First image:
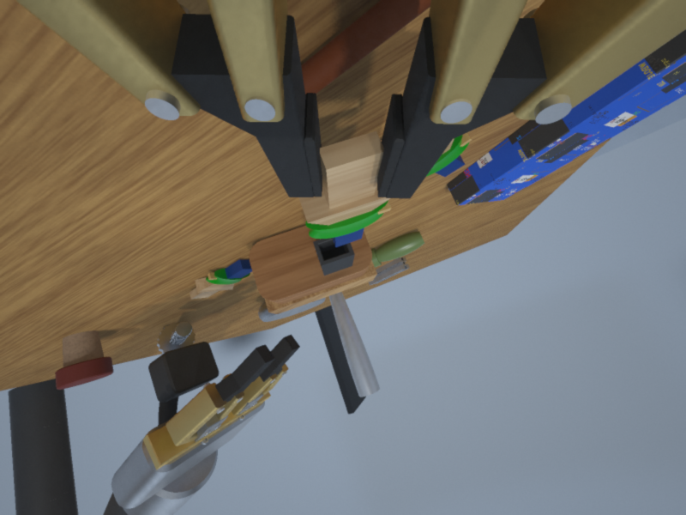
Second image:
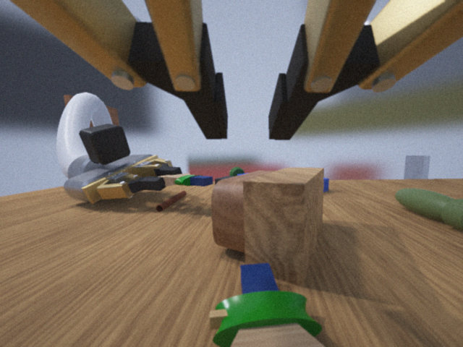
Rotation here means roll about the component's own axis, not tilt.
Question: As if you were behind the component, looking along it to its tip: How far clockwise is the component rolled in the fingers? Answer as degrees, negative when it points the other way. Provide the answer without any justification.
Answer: -20

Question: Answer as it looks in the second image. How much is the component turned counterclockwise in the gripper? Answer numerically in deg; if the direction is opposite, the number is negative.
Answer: -20

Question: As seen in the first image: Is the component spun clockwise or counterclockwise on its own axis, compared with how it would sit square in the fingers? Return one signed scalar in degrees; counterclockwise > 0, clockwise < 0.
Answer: +20
